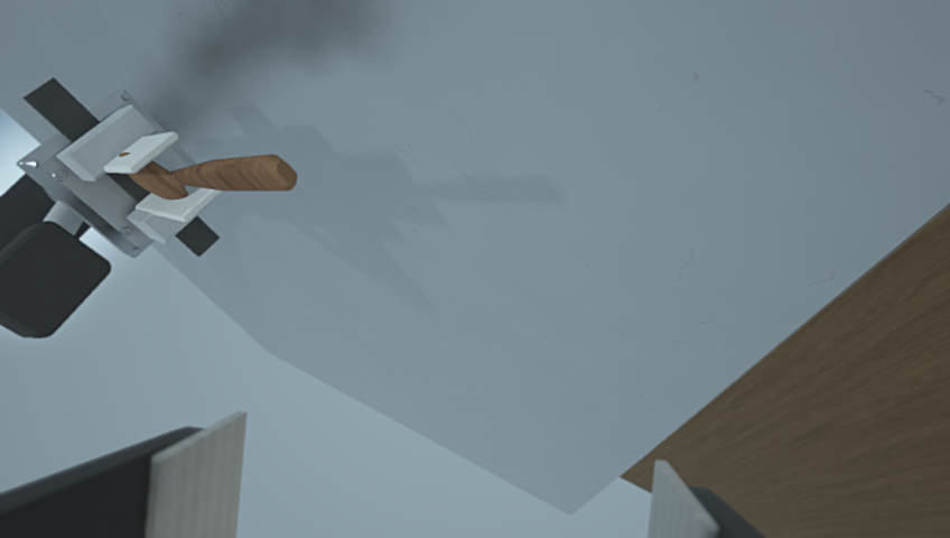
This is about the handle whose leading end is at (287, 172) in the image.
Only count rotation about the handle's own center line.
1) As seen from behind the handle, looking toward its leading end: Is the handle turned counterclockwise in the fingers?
no
